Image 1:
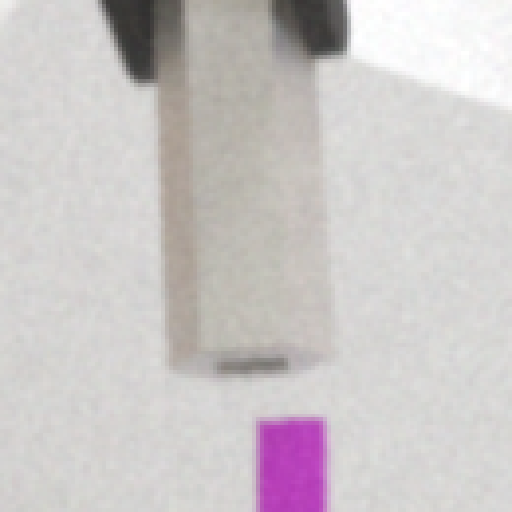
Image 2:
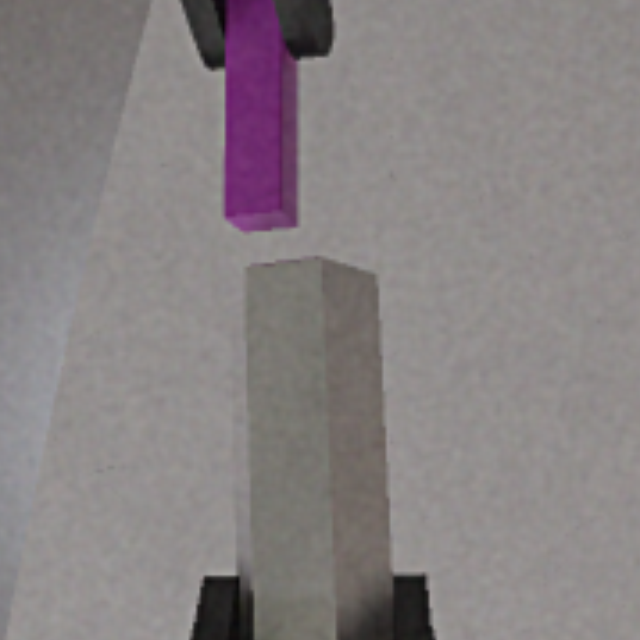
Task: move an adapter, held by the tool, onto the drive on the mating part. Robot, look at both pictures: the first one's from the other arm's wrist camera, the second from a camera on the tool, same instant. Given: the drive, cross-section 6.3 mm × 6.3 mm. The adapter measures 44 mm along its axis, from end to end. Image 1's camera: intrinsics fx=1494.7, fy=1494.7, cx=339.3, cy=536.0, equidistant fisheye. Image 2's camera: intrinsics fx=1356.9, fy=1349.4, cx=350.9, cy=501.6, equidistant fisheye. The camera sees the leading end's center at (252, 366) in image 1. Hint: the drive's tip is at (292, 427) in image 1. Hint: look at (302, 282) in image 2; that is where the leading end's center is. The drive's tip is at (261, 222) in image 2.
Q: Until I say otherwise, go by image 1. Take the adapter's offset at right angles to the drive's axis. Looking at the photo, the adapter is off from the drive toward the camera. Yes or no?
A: No
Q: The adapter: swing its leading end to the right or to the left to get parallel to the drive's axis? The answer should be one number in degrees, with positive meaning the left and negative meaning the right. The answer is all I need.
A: 4
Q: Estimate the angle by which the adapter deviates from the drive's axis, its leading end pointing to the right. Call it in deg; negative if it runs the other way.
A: 4
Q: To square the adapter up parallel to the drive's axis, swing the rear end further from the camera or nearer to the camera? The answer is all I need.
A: Further
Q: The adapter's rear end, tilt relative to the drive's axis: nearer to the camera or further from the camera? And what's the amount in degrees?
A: 6° nearer
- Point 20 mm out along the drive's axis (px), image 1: (292, 222)
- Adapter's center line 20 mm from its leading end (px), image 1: (240, 163)
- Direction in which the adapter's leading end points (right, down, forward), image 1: [0.07, 0.99, -0.08]
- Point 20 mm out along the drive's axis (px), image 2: (262, 413)
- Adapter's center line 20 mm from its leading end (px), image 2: (309, 471)
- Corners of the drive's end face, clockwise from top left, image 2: (222, 217), (281, 211), (300, 227), (243, 232)
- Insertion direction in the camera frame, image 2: [-0.01, -1.00, 0.07]
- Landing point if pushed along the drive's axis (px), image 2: (302, 223)
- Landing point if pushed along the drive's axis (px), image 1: (251, 432)
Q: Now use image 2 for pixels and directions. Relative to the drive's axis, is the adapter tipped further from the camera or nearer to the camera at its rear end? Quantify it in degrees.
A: 6° nearer
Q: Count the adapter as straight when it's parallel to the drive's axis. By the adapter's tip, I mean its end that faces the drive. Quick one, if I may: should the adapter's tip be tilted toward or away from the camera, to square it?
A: Toward
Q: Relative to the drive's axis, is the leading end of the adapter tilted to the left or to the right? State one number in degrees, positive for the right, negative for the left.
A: -1
